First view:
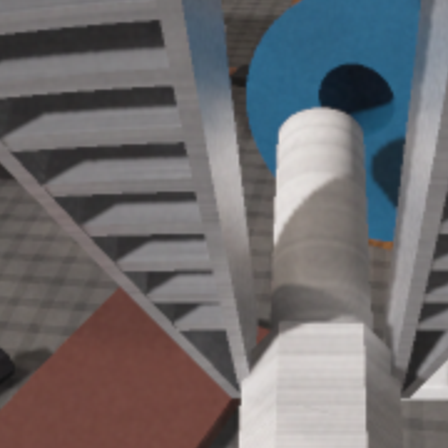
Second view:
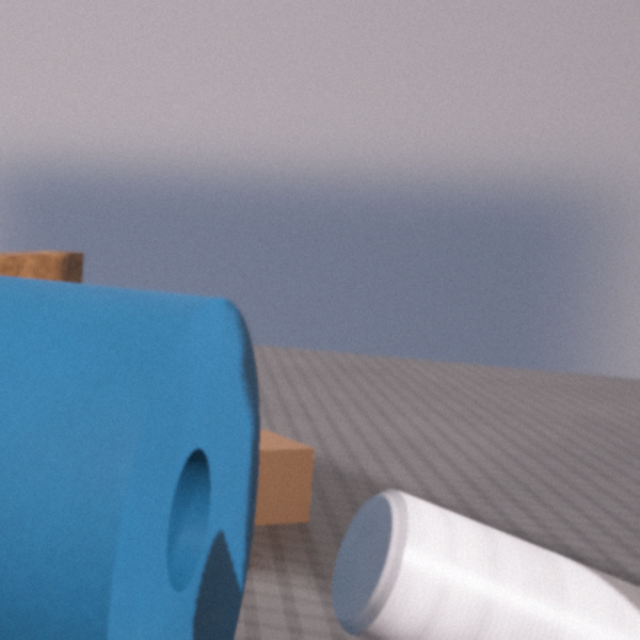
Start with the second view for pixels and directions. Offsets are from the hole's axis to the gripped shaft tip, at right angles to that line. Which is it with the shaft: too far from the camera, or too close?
Too close to the camera, 1 mm.
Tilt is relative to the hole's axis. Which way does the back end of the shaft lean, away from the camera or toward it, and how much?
Away from the camera, 26 degrees.
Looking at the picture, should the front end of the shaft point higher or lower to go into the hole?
lower
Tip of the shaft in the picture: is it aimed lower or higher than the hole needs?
higher
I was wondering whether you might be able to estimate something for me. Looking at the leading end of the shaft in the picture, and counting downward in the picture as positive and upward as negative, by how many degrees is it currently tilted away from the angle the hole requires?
-10°
